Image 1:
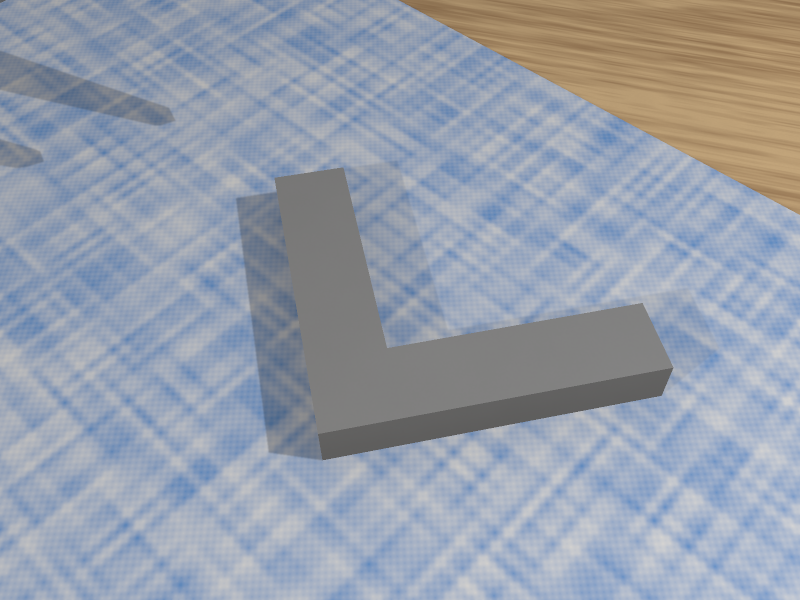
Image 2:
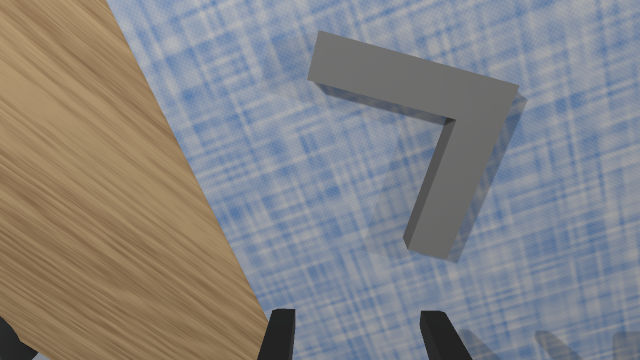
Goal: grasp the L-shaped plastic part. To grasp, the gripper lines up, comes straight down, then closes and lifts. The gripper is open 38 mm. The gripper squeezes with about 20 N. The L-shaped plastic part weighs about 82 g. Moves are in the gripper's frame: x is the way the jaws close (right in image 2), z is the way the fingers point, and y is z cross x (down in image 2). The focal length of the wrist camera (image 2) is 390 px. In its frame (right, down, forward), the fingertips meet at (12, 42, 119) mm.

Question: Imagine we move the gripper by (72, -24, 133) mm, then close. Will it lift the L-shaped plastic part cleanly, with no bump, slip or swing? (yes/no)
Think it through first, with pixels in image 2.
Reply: Open fingertips: (430, 139) and (493, 140)
Their height above the table: 8 mm
Way in: clear.
The fingers overlap it by 9 mm from their tips.
Width at the pads: 28 mm
Once gripped, the pads press on it about 15° from head-on.
Weight: about 82 g
Center of mass: (426, 129), 24 mm horizontally from the middle of where it's gripped
The pads can hold that.
Answer: yes
